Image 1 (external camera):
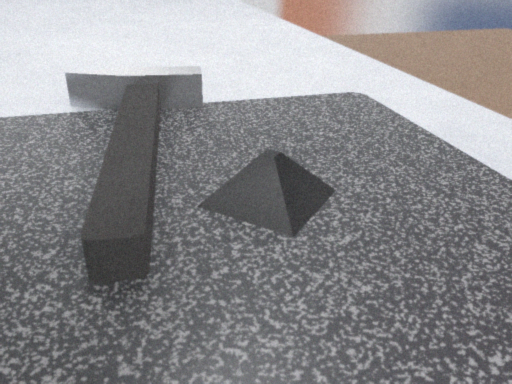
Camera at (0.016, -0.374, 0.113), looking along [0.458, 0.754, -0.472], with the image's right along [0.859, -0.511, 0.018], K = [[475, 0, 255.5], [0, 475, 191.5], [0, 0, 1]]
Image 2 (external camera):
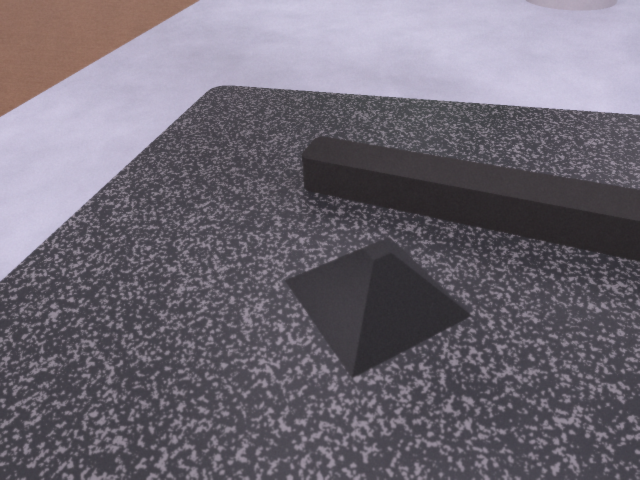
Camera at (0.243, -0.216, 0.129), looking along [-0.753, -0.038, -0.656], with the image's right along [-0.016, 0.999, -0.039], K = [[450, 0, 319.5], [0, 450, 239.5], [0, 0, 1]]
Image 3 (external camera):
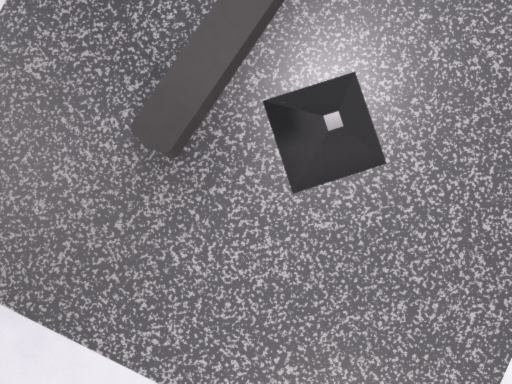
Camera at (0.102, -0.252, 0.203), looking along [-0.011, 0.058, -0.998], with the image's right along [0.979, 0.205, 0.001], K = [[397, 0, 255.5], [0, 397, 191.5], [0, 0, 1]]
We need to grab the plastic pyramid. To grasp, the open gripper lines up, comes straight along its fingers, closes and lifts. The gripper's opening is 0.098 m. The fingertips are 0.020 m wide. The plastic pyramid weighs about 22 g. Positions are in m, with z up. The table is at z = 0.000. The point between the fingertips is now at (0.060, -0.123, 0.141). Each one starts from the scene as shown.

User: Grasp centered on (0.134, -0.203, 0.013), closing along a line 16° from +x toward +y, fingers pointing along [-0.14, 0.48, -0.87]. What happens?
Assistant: It slips out of the fingers as they lift.

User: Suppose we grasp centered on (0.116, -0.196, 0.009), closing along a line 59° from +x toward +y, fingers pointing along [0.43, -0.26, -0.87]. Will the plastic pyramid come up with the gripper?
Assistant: No
